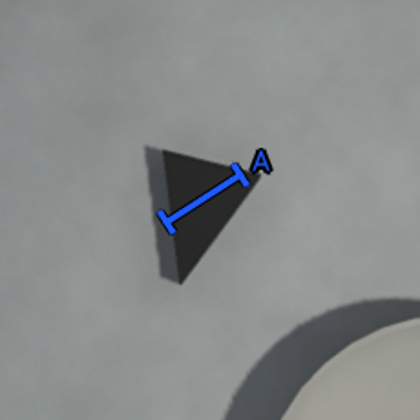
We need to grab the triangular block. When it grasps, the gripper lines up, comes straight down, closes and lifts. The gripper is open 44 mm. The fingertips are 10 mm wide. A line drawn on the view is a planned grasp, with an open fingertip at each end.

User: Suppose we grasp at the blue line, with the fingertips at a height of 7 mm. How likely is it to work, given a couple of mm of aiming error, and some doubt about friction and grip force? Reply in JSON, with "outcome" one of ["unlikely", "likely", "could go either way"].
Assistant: {"outcome": "unlikely"}
